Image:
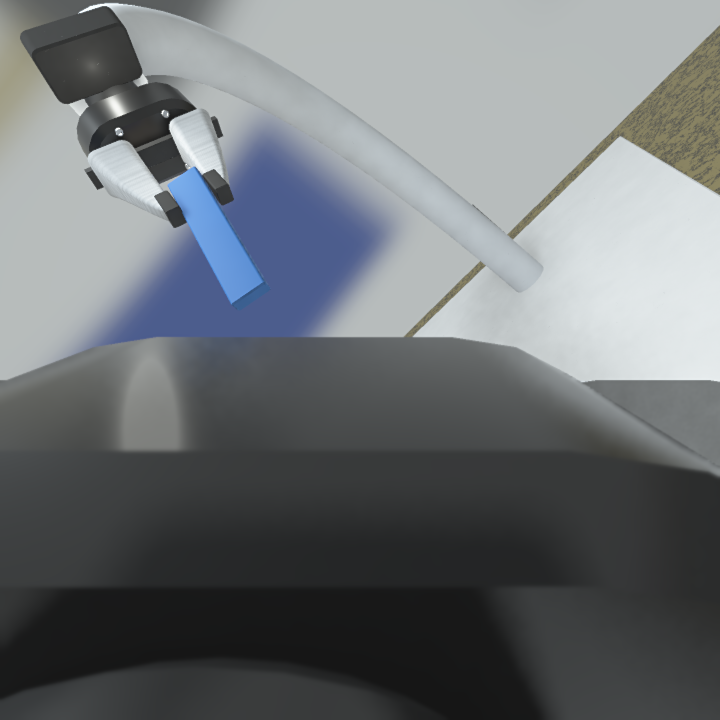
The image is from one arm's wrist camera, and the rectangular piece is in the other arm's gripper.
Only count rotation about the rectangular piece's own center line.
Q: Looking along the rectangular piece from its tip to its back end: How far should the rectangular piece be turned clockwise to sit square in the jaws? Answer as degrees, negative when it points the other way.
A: 16
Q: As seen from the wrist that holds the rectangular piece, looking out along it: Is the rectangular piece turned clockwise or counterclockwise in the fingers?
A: Clockwise
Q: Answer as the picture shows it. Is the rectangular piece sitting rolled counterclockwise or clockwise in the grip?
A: Counterclockwise
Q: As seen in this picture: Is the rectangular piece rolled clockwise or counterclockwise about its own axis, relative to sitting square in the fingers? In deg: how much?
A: Counterclockwise, 16 degrees
